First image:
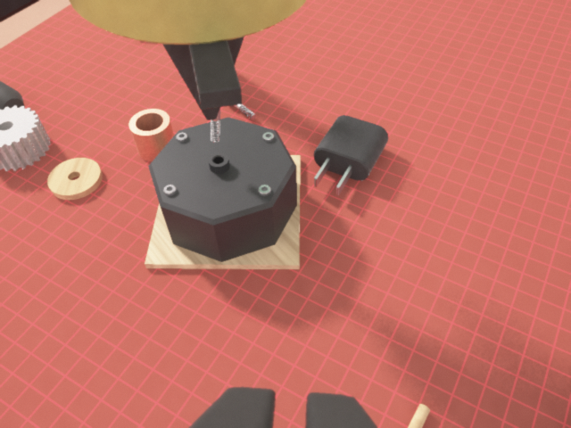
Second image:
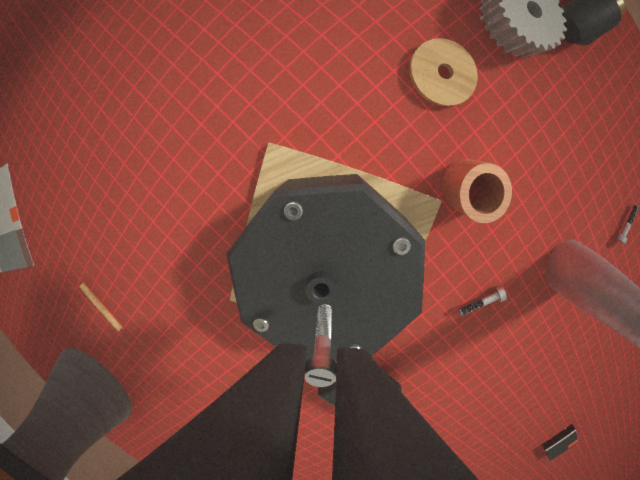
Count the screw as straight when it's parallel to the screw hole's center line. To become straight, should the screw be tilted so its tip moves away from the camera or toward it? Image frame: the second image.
It should be tilted so its tip moves away from the camera.

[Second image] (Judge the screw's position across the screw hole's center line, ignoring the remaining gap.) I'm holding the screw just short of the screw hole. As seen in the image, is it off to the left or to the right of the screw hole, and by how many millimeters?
To the right, 1.6 mm

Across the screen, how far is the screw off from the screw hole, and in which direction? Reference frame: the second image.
1.6 mm to the right
